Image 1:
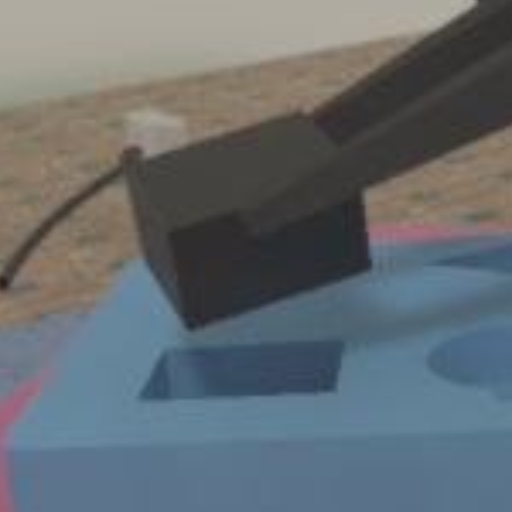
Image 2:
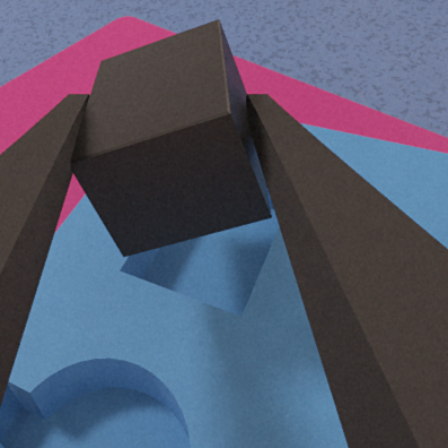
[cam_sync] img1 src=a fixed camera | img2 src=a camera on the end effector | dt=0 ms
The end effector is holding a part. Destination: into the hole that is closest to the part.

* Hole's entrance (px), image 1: x=244, y=369
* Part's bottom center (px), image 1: x=255, y=266
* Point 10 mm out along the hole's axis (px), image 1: x=240, y=331
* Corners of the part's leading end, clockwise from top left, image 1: x=146, y=262, x=315, y=207, x=370, y=270, x=189, y=332
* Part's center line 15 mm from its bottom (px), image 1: x=246, y=214
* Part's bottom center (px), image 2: x=195, y=173
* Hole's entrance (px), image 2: x=213, y=224
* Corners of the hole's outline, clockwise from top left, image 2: x=191, y=156, x=297, y=183, x=241, y=316, x=119, y=270
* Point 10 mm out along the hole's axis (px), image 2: x=210, y=201
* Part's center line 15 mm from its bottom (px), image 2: x=173, y=127
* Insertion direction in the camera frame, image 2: [0.12, 0.79, 0.61]
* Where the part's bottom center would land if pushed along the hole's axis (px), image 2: x=204, y=239
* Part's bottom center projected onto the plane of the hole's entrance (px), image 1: x=267, y=368
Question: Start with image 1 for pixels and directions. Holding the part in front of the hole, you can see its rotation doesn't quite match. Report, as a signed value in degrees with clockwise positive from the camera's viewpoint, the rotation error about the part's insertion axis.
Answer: -27 degrees
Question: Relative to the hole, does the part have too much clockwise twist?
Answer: No.
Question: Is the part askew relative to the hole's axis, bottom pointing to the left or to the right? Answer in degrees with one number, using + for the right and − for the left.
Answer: 3
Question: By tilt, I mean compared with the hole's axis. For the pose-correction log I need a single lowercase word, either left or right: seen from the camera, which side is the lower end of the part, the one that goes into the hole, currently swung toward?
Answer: right
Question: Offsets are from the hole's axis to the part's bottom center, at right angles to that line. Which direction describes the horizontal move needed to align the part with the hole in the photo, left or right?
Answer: Left
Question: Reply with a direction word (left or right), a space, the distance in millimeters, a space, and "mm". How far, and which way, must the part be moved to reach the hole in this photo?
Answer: left 5.5 mm
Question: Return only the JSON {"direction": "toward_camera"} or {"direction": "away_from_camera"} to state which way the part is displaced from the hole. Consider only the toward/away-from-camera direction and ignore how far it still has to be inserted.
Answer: {"direction": "toward_camera"}
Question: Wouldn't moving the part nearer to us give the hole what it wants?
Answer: No
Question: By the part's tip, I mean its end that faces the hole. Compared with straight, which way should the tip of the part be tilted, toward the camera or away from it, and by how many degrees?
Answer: Toward the camera, 16°
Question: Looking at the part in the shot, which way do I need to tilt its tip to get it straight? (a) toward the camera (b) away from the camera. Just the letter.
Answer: a
